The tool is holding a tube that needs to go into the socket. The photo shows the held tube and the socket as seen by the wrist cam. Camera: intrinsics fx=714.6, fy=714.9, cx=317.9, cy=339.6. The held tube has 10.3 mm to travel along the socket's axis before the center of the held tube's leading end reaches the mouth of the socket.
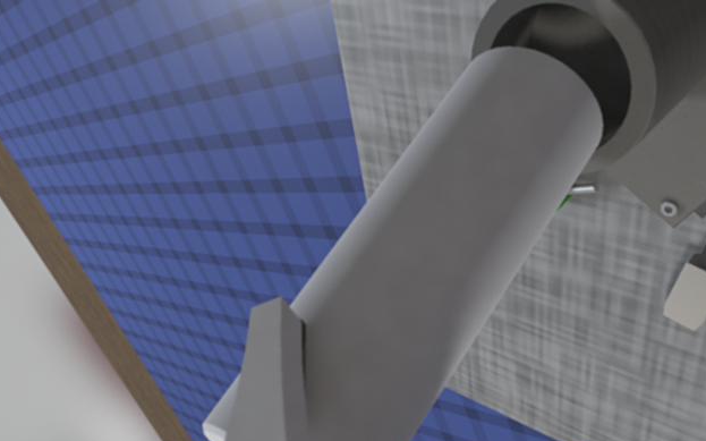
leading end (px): [528, 111]
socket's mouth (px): [554, 84]
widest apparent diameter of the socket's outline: 158 px
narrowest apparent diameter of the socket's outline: 138 px
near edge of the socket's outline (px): [613, 35]
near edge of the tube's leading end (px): [577, 75]
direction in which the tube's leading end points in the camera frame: [0.56, -0.78, 0.29]
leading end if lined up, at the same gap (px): [530, 103]
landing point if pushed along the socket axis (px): [552, 91]
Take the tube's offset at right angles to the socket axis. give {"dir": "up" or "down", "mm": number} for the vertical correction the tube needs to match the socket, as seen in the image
{"dir": "up", "mm": 1.0}
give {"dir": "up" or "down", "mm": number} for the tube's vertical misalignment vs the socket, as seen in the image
{"dir": "down", "mm": 1.0}
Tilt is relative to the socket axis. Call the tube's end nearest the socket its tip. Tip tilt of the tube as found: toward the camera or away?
As found, the tip is tilted 9° toward the camera.
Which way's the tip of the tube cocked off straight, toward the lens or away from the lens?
Toward
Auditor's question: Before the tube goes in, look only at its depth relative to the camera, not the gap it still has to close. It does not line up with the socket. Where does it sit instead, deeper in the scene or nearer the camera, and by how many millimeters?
Deeper in the scene, 1.6 mm
